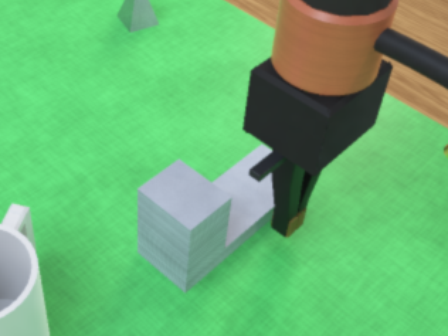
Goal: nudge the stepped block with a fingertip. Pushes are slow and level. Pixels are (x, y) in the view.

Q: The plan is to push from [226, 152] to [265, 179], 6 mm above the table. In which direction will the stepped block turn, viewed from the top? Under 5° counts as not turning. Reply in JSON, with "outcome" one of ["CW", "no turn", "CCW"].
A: {"outcome": "CW"}
